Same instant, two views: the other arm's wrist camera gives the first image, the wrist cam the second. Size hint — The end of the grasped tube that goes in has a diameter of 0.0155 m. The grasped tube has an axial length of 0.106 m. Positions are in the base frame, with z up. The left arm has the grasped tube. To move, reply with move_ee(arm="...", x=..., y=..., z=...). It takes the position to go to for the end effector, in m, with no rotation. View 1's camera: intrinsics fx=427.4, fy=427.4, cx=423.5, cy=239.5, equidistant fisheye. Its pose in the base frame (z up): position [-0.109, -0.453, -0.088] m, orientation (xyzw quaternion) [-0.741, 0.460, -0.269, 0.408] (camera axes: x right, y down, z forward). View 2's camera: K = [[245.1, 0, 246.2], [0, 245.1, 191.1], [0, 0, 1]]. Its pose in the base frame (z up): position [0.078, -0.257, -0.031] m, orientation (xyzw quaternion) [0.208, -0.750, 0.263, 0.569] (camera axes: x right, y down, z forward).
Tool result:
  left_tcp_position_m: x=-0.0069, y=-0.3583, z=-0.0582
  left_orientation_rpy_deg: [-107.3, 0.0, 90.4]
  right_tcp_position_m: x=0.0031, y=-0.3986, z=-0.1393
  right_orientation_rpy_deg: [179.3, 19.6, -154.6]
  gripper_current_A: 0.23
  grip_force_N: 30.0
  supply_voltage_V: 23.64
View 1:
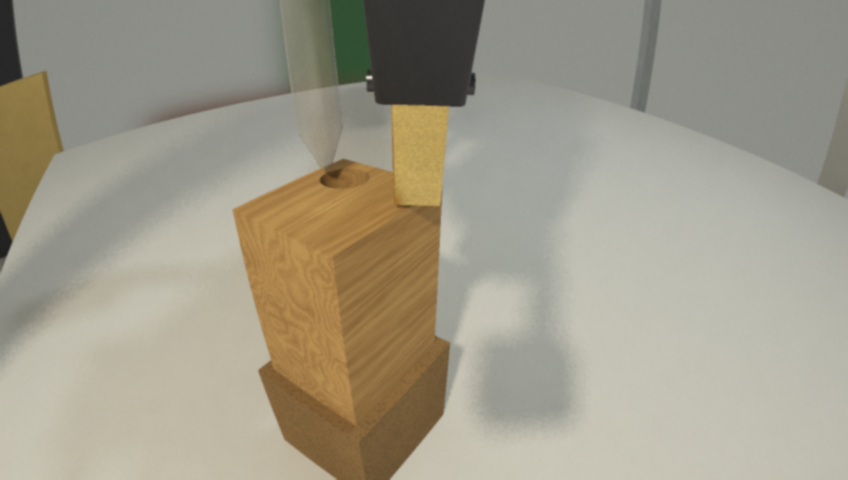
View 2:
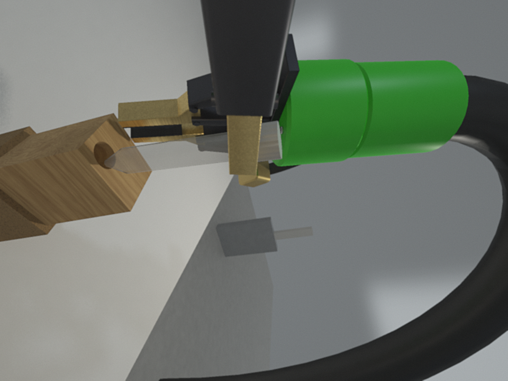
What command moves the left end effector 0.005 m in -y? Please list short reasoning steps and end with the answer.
Now at x=-0.0069, y=-0.3583, z=-0.0582
Move by x=0.0000, y=-0.0050, z=0.0000
x: -0.0069 + 0.0000 = -0.0069
y: -0.3583 - 0.0050 = -0.3633
z: -0.0582 + 0.0000 = -0.0582
So: move_ee(arm="left", x=-0.0069, y=-0.3633, z=-0.0582)

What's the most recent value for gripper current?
0.23 A

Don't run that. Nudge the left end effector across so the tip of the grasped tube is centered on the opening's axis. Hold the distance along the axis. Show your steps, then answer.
Now at x=-0.0069, y=-0.3583, z=-0.0582
Move by x=0.0011, y=-0.0069, z=0.0000
x: -0.0069 + 0.0011 = -0.0058
y: -0.3583 - 0.0069 = -0.3652
z: -0.0582 + 0.0000 = -0.0582
So: move_ee(arm="left", x=-0.0058, y=-0.3652, z=-0.0582)
